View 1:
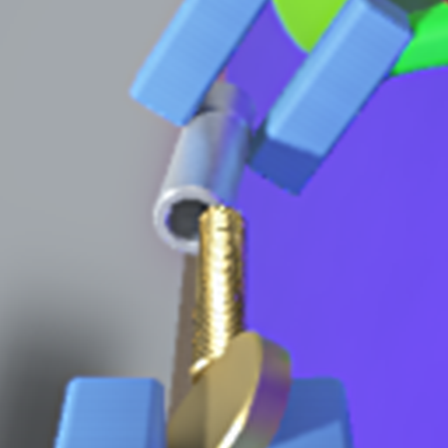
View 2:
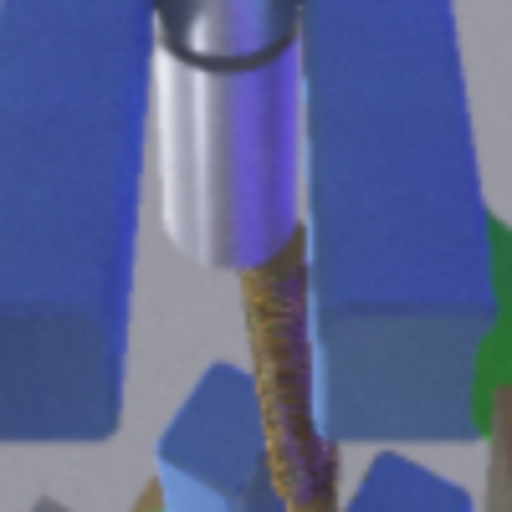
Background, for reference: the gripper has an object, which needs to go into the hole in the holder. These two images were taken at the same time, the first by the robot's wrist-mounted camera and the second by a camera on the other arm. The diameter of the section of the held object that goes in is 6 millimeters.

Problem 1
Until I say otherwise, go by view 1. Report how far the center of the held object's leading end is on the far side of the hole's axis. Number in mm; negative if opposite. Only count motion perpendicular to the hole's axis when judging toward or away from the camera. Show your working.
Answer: View 1: leading end at (223, 224), hole at (192, 222)
View 2: leading end at (273, 243), hole at (231, 212)
Let g be the gap along the axis, d the offset away from view 1's camera, and s the offset to the right in view 1
s ≈ 3.8 mm
In view 1 it looks -0.8 mm out along the axis: 0.54 g + 0.84 d - 0.02 s = -0.8
In view 2 it looks 2.2 mm out along the axis: 0.58 g - 0.76 d + 0.29 s = 2.2
Solving: g = 0.4 mm, d = -1.1 mm
Answer: -1.1

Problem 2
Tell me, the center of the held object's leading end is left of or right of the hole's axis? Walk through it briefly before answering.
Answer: Leading end at (223, 224), hole at (192, 222)
Gap along the axis ≈ 0.5 mm
Pushed straight in, it lands at (223, 222)
Its miss has a component of 30.0 px right
Scale that way ≈ 7.9 px/mm
Offset = 30.0 / 7.9 = 3.8 mm
Answer: right

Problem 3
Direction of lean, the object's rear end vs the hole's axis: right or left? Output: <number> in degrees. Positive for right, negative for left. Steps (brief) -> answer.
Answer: Leading end at (223, 224)
30 mm back along its center line: (219, 384)
If it were straight, that would be at (186, 381)
The difference has a component of 32.7 px right
At about 9.9 px/mm, that's 32.7 / 9.9 = 3.3 mm
Its rear end leans asin(3.3 / 30) = 6° that way, so its leading end points left
Answer: 6
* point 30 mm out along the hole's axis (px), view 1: (148, 377)
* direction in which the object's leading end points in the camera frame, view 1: [0.01, -0.46, 0.89]
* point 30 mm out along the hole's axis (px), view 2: (234, 430)
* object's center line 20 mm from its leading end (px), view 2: (296, 405)
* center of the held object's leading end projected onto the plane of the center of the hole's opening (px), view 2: (273, 239)

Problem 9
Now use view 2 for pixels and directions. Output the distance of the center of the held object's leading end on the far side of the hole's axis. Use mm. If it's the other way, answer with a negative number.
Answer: -2.3

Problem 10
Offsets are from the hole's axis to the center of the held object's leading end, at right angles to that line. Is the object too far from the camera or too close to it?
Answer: Too close to the camera, by 2.3 mm.
